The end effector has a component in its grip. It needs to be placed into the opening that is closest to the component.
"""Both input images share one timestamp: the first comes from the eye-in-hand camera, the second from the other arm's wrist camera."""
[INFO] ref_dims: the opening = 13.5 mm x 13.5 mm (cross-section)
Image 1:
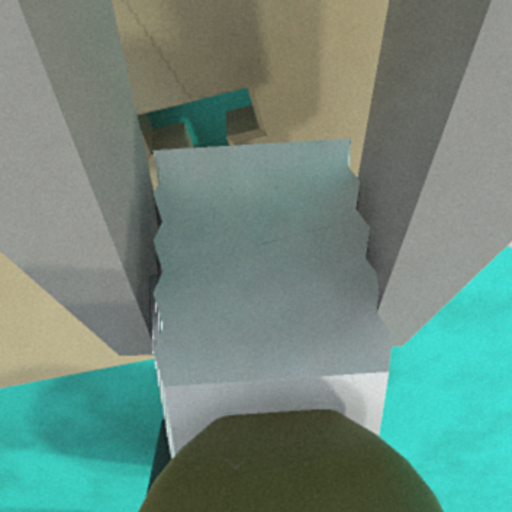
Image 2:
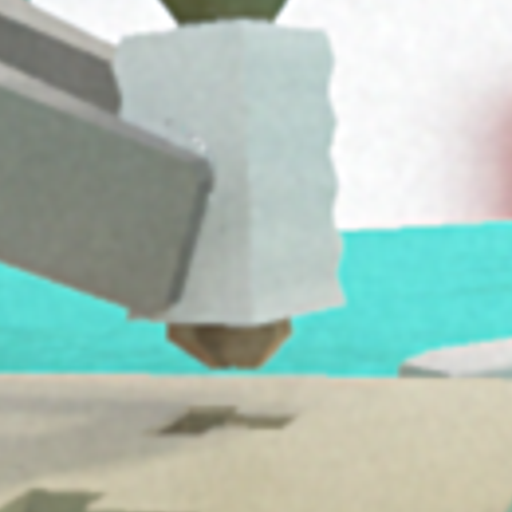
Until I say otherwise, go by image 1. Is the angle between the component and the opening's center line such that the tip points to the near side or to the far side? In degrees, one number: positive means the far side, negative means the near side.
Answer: 1
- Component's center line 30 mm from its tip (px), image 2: [228, 101]
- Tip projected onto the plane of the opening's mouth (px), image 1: [249, 144]
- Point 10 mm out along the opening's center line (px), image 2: [221, 331]
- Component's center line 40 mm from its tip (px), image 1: [278, 453]
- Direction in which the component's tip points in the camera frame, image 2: [0.05, 0.99, 0.10]
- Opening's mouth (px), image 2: [226, 420]
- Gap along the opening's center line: 5 mm

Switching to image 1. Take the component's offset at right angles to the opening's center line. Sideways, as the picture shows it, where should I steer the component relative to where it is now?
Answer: Further left

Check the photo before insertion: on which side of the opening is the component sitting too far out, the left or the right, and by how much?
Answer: The right, 5 mm

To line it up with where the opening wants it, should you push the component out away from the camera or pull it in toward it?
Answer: Push out
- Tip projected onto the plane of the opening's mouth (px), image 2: [241, 411]
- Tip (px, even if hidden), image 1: [250, 171]
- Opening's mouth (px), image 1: [207, 152]

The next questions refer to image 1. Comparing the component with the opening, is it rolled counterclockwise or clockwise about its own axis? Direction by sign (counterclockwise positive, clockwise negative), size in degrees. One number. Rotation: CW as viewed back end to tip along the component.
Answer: -13

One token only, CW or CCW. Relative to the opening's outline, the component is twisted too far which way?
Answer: CW
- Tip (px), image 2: [239, 368]
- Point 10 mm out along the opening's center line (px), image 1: [207, 208]

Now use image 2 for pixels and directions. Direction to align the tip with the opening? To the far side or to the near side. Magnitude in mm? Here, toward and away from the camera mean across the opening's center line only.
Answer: Near side, 5 mm

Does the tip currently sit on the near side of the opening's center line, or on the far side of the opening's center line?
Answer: Far side
